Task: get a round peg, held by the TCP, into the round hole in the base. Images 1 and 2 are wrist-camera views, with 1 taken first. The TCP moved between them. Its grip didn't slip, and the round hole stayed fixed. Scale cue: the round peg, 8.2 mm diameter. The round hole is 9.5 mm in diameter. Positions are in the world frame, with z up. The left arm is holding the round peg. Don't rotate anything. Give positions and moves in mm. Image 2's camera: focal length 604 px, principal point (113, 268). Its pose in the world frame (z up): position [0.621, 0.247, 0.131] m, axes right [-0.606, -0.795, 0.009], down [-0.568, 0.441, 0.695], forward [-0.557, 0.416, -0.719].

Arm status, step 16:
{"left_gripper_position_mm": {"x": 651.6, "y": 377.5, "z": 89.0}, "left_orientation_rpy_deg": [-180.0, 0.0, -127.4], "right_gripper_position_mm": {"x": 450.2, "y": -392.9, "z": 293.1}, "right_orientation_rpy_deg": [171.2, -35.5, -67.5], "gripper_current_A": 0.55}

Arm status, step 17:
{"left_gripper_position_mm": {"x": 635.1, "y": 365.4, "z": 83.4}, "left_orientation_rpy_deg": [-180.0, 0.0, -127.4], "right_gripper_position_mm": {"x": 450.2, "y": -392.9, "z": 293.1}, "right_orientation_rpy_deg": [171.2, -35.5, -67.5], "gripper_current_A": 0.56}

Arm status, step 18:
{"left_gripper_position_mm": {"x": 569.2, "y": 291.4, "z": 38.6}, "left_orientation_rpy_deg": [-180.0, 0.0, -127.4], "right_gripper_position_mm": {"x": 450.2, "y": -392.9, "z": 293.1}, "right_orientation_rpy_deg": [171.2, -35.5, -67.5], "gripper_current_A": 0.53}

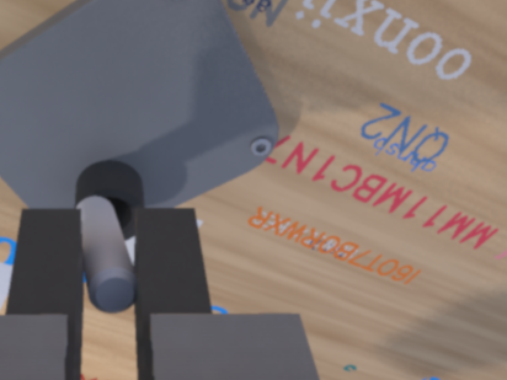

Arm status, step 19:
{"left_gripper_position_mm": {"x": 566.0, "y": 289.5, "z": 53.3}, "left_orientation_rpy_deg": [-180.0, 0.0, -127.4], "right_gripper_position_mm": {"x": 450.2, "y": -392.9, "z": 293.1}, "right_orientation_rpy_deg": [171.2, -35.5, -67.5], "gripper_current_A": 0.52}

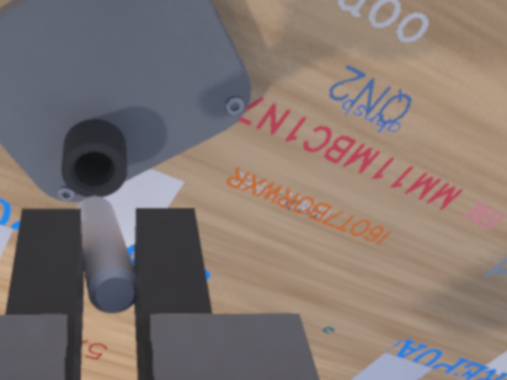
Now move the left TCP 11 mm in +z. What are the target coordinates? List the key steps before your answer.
Now at {"x": 566.0, "y": 289.5, "z": 53.3}
Move by {"x": 0.0, "y": 0.0, "z": 11.0}
x: 566.0 + 0.0 = 566.0
y: 289.5 + 0.0 = 289.5
z: 53.3 + 11.0 = 64.3
=> {"x": 566.0, "y": 289.5, "z": 64.3}
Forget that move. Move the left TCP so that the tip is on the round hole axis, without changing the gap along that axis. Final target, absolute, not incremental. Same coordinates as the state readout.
{"x": 564.6, "y": 290.8, "z": 53.3}
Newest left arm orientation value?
[-180.0, 0.0, -127.4]
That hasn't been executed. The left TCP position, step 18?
{"x": 569.2, "y": 291.4, "z": 38.6}
